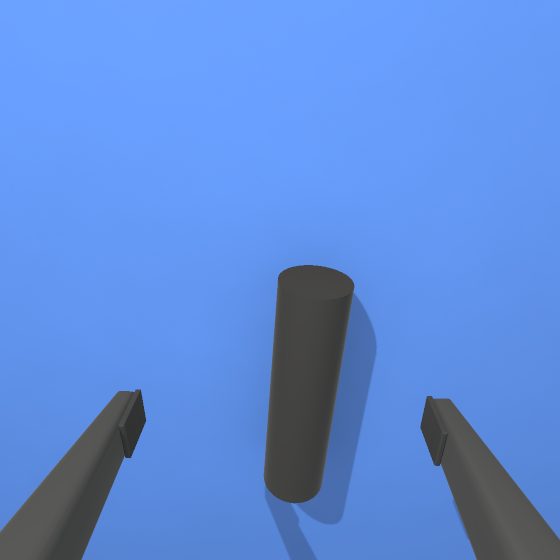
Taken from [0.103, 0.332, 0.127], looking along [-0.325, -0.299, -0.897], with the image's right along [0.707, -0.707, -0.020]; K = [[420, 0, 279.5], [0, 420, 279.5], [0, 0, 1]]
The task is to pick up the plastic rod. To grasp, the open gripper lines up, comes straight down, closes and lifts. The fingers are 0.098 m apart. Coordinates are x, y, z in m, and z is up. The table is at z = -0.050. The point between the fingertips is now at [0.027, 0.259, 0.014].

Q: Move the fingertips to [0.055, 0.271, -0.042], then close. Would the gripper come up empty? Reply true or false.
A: false
